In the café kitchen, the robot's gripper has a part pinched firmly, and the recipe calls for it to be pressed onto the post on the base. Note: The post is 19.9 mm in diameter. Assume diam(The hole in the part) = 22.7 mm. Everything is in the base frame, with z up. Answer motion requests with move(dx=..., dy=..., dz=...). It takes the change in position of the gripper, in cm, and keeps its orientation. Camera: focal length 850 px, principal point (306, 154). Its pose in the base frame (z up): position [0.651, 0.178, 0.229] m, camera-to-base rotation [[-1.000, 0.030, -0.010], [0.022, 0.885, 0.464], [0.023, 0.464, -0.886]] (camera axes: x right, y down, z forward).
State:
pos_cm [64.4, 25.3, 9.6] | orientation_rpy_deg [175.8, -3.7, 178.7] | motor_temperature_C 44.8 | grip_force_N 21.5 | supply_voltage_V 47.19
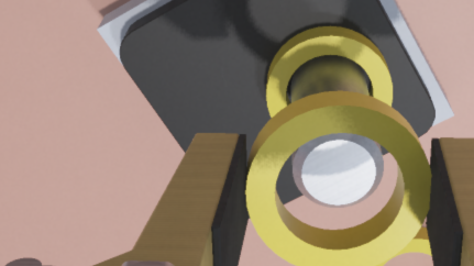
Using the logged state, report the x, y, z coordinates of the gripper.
[64.4, 25.3, 9.6]
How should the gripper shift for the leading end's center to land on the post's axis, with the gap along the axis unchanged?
move(dx=-0.2, dy=1.3, dz=0.0)
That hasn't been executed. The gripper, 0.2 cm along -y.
move(dx=0.0, dy=-0.2, dz=0.0)
